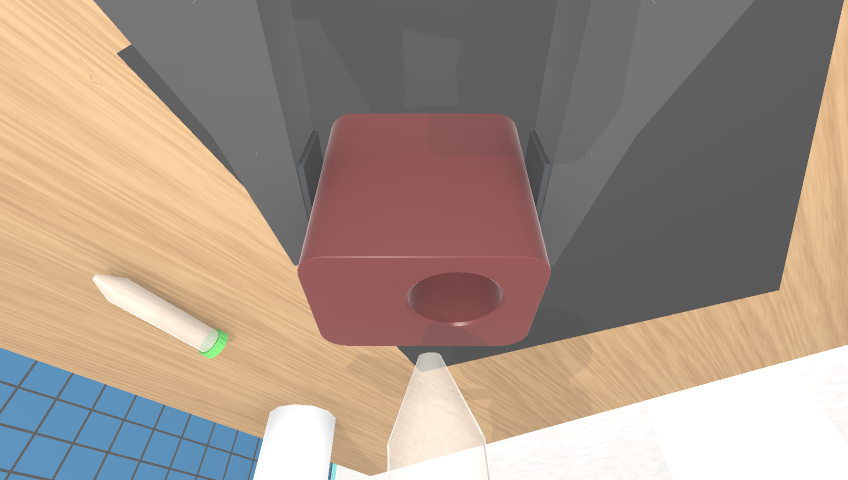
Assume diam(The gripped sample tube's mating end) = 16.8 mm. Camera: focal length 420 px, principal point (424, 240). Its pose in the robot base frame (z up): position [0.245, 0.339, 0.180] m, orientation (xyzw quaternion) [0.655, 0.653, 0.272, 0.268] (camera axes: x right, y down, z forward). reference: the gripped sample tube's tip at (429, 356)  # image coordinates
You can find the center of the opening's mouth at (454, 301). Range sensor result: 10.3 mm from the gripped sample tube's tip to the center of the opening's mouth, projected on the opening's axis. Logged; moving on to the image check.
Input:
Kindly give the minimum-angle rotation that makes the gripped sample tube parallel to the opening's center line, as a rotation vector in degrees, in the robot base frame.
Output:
[4, -6, 0]

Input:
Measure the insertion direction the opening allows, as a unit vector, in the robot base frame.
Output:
[-0.08, 0.01, -1.00]

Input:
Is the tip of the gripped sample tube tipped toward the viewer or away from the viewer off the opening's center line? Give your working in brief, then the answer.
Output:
Tip at (429, 356)
10 mm back along its center line: (433, 410)
If it were straight, that would be at (430, 409)
The difference has a component of 2.0 px away from the viewer
At about 1.94 px/mm, that's 2.0 / 1.94 = 1.0 mm
Its rear end leans asin(1.0 / 10) = 6° that way, so its tip points toward the viewer
Final answer: Toward

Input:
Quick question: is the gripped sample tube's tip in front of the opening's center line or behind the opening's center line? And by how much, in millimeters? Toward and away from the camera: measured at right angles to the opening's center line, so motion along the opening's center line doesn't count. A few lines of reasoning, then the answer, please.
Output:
Tip at (429, 356), opening at (454, 301)
Gap along the axis ≈ 10.3 mm
Pushed straight in, it lands at (429, 309)
Its miss has a component of 7.3 px away from the viewer
Scale that way ≈ 2.59 px/mm
Offset = 7.3 / 2.59 = 2.8 mm
Final answer: Behind, 2.8 mm

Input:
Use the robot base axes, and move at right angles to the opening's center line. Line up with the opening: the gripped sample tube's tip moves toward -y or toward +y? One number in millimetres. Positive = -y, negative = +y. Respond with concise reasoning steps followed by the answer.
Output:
Move to the right ≈ 5.4 mm, along [-0.05, 1.00, 0.01]
Move away from the viewer ≈ -2.8 mm, along [1.00, 0.05, -0.08]
y: 5.4 × 1.0 + -2.8 × 0.05 = 5.3 mm
Final answer: -5.3

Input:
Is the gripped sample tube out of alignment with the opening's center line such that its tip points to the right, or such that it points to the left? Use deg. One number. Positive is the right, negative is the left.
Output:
-4

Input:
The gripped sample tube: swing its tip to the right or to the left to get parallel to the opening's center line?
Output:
Right

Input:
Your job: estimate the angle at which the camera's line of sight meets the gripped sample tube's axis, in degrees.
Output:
71°

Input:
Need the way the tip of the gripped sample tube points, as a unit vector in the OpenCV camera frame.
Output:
[-0.07, -0.82, 0.57]
